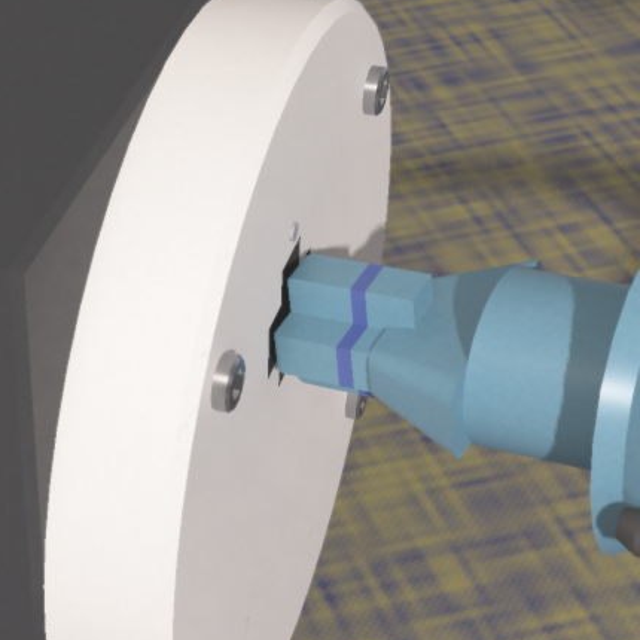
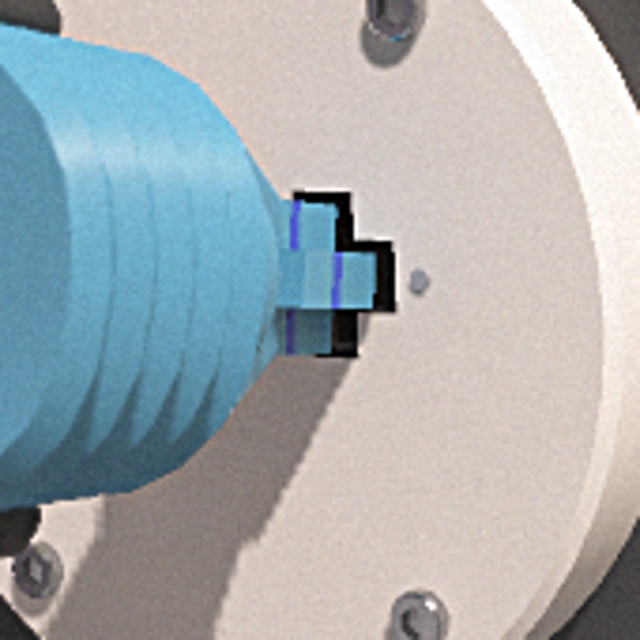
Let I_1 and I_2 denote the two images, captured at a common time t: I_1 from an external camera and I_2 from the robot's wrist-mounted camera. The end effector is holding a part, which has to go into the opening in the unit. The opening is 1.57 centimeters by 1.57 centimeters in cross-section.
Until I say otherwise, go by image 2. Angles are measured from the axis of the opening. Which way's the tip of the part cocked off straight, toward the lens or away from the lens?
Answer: Away
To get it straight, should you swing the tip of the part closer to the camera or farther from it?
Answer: closer
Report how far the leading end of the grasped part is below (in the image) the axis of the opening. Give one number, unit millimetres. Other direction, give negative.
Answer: 0.1
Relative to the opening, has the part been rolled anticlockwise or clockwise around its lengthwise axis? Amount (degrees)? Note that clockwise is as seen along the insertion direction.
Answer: 0 degrees
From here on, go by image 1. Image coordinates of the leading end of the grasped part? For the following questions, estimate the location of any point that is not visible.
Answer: x=302, y=317
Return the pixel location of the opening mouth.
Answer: x=289, y=312
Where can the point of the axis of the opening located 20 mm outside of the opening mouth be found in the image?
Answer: x=476, y=348
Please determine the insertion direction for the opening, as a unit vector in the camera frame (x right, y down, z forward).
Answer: [-0.91, -0.19, 0.38]
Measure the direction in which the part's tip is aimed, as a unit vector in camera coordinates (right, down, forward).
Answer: [-0.82, -0.17, 0.55]
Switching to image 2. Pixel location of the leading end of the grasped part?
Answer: x=311, y=279
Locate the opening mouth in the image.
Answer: x=324, y=274
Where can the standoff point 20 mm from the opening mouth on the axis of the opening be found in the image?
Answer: x=188, y=305
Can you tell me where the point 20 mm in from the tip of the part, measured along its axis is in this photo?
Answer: x=196, y=275
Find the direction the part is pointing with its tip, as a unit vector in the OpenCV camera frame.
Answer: [0.35, 0.04, 0.94]
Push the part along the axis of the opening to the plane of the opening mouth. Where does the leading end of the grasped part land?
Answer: x=319, y=277
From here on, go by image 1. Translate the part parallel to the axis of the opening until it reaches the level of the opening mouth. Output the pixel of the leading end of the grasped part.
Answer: x=289, y=315
